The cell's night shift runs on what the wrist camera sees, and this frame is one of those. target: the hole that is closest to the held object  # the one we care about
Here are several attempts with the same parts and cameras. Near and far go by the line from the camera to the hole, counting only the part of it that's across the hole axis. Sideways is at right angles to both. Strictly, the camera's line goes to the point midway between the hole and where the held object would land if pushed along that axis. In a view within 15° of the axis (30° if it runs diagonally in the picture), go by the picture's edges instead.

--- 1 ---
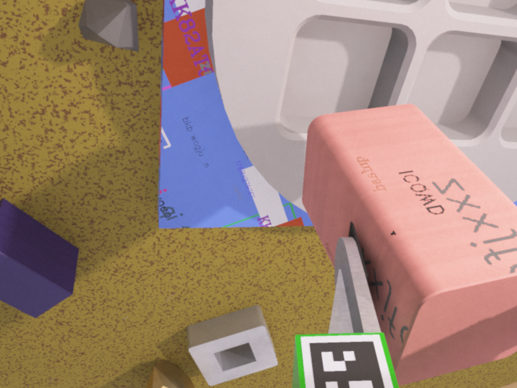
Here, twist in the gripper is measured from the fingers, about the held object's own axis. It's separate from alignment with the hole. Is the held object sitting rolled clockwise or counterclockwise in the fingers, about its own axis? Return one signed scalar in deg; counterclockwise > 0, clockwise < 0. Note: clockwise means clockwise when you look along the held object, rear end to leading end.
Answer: -1
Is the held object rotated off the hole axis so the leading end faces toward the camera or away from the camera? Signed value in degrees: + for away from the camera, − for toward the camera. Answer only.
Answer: -3
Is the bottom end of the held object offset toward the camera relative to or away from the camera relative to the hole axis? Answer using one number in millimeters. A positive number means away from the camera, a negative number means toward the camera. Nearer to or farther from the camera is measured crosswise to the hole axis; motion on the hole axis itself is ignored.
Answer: 10
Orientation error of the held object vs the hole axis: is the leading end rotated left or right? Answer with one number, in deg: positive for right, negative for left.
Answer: -1
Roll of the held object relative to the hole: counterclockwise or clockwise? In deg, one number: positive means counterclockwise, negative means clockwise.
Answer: 9
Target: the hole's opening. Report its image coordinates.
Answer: (344, 85)
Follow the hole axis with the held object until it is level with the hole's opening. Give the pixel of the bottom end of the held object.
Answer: (333, 122)
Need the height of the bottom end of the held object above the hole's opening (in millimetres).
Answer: 25 mm

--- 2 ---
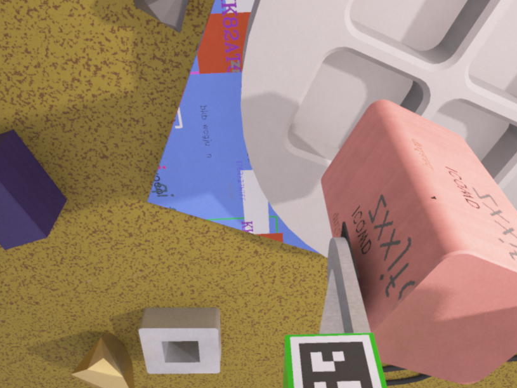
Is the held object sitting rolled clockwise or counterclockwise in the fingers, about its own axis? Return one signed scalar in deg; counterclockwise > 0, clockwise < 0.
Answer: -26
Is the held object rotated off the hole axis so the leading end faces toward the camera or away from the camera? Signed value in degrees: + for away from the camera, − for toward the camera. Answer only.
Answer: 0
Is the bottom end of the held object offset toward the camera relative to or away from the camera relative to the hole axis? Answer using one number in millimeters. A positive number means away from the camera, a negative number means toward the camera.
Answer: 7
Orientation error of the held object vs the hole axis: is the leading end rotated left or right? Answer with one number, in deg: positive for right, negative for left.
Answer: 0
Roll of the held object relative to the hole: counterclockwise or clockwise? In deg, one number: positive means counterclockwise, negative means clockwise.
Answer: -3
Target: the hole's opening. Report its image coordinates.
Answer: (354, 118)
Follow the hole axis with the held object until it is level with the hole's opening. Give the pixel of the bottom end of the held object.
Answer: (374, 127)
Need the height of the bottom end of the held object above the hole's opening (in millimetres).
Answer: 25 mm

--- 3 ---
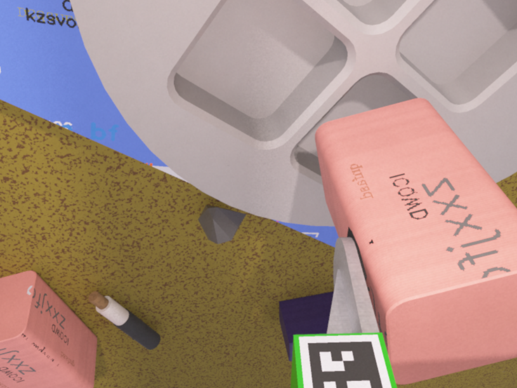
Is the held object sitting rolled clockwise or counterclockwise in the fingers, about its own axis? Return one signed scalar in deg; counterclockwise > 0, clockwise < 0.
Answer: 12
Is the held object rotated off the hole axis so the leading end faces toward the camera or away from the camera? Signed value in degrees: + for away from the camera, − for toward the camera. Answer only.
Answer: 5
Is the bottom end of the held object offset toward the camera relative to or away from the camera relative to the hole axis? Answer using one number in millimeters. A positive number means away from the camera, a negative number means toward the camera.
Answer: -4
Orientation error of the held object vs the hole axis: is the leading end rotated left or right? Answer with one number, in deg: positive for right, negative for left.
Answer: 0
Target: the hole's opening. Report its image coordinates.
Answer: (367, 144)
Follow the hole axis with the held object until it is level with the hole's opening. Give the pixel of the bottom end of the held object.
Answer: (363, 137)
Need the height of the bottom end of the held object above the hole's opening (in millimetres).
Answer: 11 mm

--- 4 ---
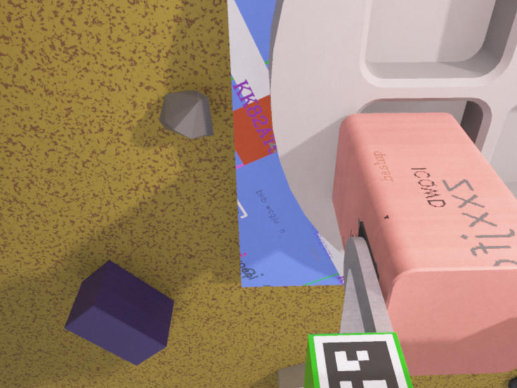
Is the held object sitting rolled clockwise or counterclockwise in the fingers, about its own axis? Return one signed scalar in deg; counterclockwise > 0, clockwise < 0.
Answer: 0
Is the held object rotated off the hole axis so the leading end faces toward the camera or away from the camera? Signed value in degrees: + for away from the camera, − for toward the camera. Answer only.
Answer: 0
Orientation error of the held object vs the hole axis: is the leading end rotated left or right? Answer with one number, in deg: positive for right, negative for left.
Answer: 0
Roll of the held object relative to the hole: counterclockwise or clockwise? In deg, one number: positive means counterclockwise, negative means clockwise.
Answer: 0
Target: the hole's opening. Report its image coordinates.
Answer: (413, 160)
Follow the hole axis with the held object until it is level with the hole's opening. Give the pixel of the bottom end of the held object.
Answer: (389, 161)
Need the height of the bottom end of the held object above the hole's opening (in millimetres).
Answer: 1 mm

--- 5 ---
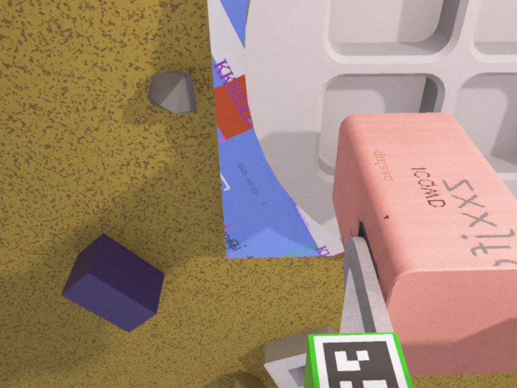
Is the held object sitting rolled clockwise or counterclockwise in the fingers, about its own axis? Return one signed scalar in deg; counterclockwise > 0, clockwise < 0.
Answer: 0
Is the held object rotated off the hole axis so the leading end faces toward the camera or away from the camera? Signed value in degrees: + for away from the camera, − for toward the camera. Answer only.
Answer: 0
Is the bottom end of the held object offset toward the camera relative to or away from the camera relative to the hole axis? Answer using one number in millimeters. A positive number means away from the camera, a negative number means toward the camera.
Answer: 0
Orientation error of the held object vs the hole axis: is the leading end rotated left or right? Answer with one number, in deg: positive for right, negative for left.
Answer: 0
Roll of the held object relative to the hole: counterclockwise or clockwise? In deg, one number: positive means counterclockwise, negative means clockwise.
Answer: 0
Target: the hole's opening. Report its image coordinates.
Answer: (376, 132)
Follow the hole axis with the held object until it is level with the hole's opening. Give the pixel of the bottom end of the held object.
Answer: (376, 132)
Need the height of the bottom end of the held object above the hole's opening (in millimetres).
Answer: 22 mm

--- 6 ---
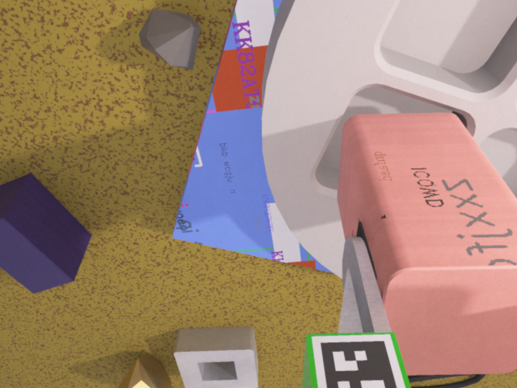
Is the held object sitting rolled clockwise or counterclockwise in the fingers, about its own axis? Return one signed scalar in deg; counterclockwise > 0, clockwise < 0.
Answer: 1
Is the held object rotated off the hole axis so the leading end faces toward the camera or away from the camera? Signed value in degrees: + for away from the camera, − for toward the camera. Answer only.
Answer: 4
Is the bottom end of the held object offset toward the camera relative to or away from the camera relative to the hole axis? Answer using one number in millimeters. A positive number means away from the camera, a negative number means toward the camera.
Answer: 3
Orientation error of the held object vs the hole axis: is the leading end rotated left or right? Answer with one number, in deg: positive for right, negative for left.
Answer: -1
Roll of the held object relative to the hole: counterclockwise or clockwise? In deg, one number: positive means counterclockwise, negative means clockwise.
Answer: 20
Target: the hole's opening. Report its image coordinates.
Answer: (389, 155)
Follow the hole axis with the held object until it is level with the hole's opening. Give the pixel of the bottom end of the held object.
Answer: (393, 160)
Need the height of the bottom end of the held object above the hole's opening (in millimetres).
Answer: 2 mm

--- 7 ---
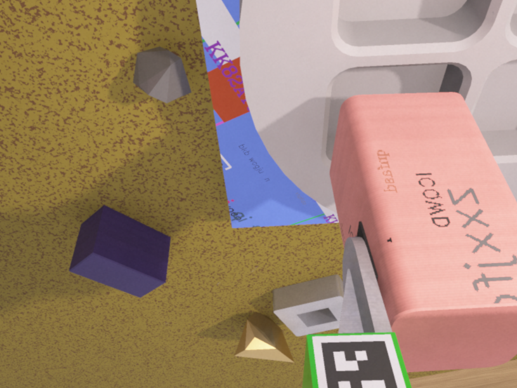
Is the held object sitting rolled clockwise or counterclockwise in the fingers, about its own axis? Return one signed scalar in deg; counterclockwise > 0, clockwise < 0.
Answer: 0
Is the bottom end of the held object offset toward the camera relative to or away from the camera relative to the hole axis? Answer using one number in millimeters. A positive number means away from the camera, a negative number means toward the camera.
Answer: -2
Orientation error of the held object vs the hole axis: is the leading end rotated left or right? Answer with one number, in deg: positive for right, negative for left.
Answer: -1
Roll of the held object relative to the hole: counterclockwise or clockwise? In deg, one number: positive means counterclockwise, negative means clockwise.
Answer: -2
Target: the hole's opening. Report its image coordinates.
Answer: (390, 123)
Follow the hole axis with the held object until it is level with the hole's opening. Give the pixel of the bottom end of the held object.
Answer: (385, 121)
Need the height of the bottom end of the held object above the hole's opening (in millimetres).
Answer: 9 mm
